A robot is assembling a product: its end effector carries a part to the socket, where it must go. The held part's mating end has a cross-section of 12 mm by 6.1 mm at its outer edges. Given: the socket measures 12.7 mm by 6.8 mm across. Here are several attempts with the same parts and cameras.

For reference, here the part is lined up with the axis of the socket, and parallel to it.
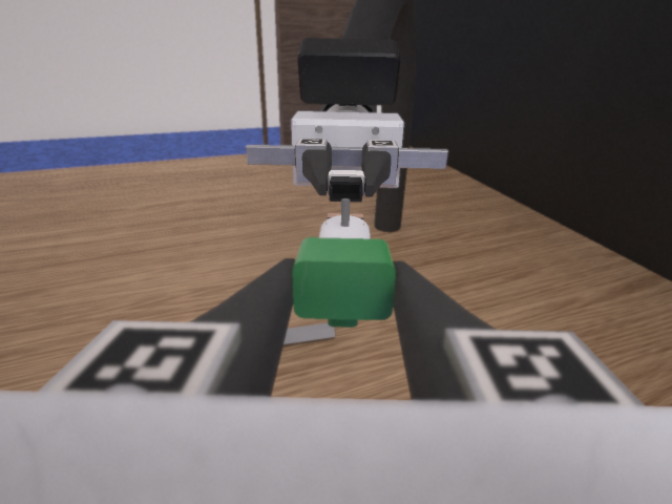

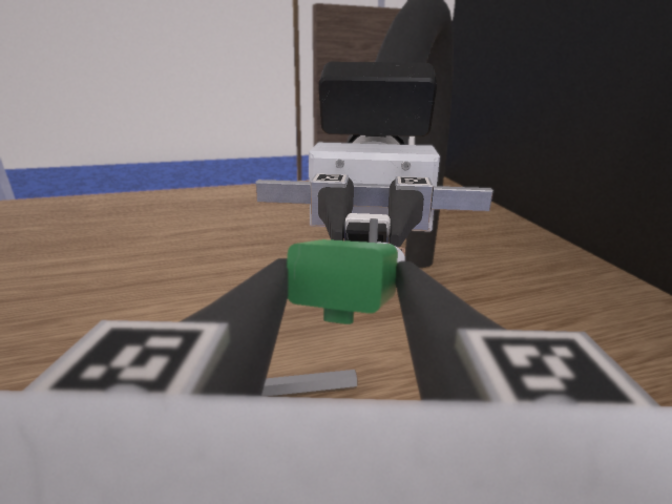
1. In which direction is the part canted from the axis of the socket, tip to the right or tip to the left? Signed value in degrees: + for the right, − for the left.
14
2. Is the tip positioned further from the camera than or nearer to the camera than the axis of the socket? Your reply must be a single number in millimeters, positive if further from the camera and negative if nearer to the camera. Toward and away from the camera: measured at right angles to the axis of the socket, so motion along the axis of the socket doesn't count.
2.2
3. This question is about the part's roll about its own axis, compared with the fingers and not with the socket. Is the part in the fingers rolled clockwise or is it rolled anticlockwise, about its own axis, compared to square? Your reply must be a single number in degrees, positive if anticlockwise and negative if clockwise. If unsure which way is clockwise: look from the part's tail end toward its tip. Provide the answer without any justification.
-1

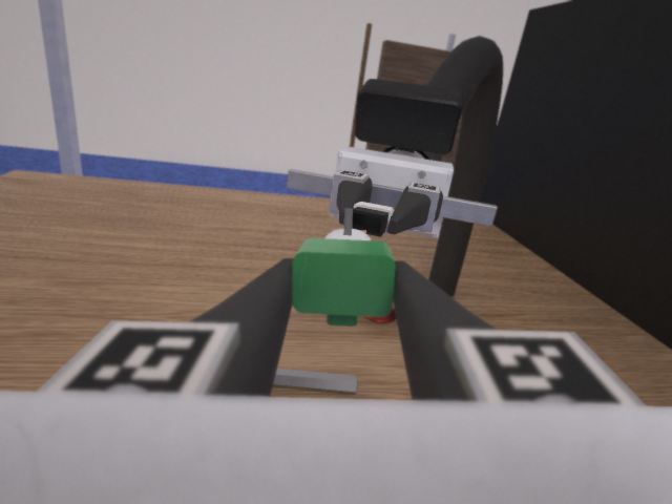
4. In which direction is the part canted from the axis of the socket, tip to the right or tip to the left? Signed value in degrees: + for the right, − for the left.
-10
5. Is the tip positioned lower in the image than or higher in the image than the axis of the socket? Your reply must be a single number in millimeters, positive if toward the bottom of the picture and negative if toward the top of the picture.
1.1
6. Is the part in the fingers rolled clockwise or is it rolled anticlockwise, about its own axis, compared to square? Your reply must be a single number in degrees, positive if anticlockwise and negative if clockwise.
-1

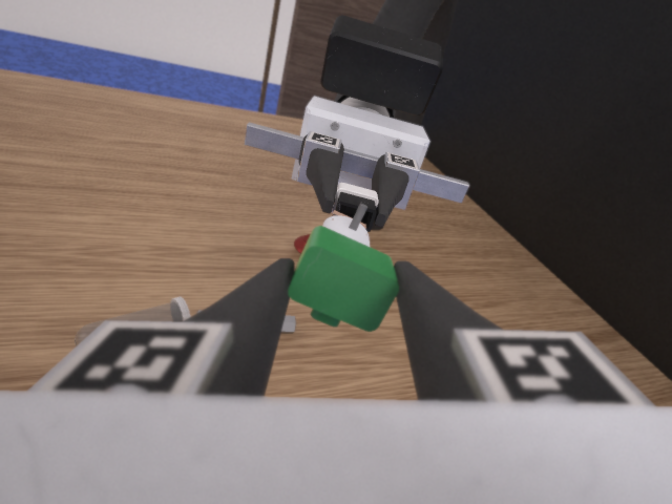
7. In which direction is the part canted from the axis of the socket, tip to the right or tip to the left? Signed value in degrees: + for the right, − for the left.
0
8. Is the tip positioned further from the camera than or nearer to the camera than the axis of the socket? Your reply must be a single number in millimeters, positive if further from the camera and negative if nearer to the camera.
-2.8
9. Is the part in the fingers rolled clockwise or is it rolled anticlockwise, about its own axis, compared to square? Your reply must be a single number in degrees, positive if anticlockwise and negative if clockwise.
-24

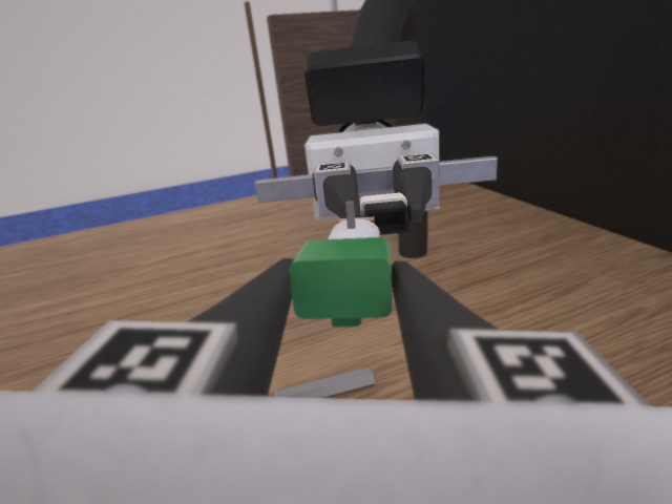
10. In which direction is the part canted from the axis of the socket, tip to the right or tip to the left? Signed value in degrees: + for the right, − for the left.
5
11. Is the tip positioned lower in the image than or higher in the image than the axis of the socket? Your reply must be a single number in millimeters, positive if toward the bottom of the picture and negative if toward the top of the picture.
0.9
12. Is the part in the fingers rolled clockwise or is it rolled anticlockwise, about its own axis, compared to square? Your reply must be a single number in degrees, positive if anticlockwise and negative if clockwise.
5
